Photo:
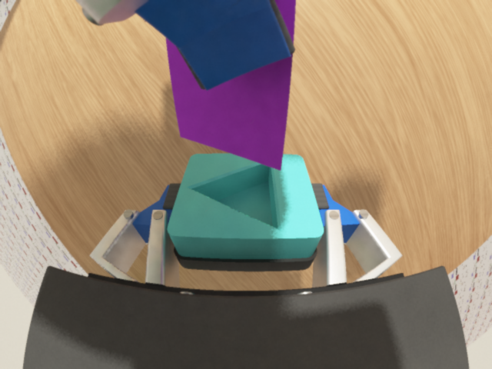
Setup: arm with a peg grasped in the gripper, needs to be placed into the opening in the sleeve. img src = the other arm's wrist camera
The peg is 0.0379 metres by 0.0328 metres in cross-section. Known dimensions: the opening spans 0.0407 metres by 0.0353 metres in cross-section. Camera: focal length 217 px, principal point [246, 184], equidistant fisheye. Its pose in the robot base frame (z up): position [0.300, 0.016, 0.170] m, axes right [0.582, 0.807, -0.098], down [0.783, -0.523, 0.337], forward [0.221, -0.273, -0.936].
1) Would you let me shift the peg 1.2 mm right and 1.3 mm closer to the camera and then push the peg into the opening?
No. That move goes the wrong way. Shift the peg 1.2 mm right and 1.3 mm farther from the camera. Then guide it straight in.

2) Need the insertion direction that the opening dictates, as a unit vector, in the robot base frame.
[0.73, -0.57, -0.39]

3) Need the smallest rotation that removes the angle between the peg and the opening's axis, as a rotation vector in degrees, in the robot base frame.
[0, 0, 0]
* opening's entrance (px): [245, 187]
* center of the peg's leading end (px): [242, 135]
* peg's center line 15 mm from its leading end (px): [242, 94]
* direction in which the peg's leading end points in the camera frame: [0.00, 0.74, 0.67]
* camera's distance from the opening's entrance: 9.1 cm
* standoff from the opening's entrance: 25.4 mm
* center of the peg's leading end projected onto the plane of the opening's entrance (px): [243, 189]
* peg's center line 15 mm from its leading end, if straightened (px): [242, 94]
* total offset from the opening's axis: 1.8 mm
